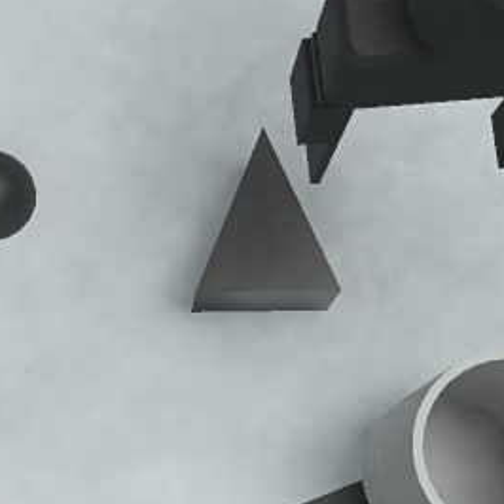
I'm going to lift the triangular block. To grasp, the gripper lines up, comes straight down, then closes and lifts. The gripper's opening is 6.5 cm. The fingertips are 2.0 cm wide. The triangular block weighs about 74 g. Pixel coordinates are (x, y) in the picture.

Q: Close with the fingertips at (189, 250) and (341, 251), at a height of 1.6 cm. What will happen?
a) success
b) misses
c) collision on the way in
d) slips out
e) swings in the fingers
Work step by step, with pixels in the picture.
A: Way in: clear.
The fingers overlap it by 2.3 cm from their tips.
Width at the pads: 4.8 cm
Once gripped, the pads press on it about 25° from head-on.
Weight: about 74 g
Center of mass: (261, 247), 0.1 cm horizontally from the middle of where it's gripped
The pads can hold that.
Answer: a
